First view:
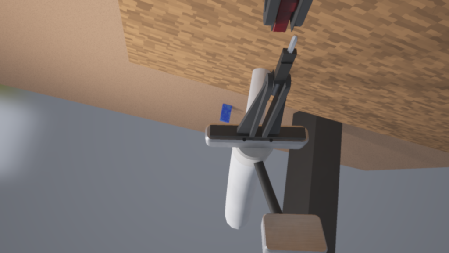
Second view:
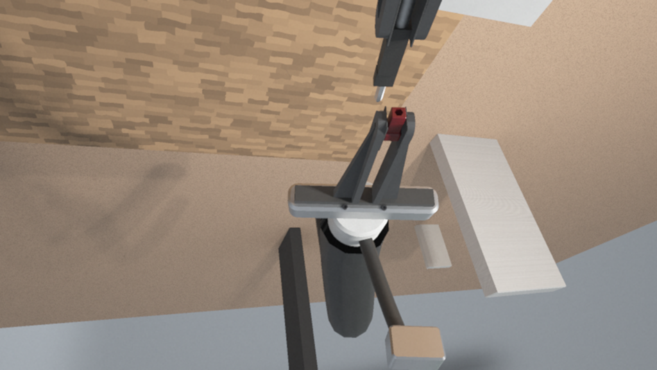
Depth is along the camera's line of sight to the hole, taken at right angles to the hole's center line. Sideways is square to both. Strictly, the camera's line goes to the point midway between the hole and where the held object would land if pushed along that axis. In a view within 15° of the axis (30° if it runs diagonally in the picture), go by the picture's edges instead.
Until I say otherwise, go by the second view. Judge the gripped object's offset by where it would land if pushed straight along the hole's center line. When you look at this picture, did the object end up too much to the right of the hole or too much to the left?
left
